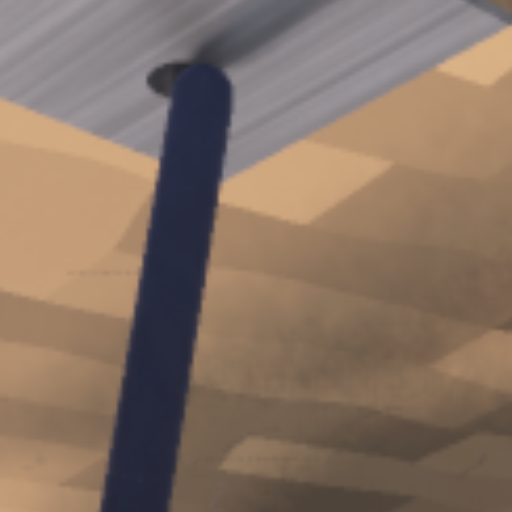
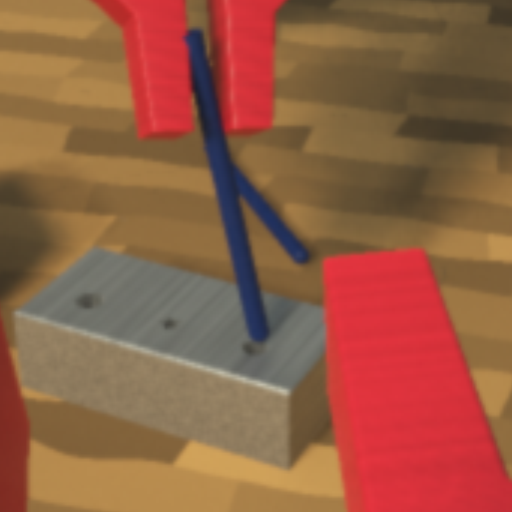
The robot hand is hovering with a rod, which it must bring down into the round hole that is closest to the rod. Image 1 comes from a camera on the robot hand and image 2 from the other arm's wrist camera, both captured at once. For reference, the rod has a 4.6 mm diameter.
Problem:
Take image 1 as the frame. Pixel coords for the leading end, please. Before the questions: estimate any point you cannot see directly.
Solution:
(206,70)

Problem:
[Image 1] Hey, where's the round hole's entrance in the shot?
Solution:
(183,80)

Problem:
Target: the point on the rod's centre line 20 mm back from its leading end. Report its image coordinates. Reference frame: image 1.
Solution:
(167,309)

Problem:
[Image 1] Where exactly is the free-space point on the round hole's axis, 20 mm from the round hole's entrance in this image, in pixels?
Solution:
(190,334)

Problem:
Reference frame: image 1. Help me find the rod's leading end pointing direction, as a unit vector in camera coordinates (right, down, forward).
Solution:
[0.13, -0.92, 0.36]

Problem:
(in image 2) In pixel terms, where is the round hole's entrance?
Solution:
(255,347)

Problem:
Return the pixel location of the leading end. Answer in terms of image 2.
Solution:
(261,340)

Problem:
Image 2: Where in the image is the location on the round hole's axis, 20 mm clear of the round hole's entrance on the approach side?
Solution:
(254,266)

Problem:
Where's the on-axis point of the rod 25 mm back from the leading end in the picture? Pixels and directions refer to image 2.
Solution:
(237,236)

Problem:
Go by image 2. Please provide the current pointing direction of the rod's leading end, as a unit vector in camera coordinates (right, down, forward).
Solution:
[0.18, 0.88, 0.45]

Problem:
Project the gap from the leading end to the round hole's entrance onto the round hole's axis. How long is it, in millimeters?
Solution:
0.2 mm

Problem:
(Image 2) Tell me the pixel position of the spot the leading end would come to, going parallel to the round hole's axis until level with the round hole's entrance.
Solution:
(261,341)

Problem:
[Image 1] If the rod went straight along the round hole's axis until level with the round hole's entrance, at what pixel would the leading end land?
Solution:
(206,67)

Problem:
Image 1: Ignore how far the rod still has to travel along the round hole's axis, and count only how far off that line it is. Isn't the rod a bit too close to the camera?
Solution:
Yes

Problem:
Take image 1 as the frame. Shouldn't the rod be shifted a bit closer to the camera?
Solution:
No

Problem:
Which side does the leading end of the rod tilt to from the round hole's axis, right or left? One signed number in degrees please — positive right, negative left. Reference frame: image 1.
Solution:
+9

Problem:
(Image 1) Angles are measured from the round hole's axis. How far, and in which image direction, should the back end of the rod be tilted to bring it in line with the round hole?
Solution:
9° to the right

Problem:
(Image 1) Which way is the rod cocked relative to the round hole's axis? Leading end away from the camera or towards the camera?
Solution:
away

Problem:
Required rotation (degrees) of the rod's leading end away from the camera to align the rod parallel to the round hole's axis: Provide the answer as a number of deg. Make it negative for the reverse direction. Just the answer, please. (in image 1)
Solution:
-7

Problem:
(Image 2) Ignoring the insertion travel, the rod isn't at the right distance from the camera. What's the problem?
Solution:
It's too far from the camera.

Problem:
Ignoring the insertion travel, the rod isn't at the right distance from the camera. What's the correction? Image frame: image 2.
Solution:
Bring it closer to the camera.

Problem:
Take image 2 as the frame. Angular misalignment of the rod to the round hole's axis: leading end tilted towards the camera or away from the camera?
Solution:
towards

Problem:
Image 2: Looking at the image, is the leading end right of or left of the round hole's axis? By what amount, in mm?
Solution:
1.2 mm right
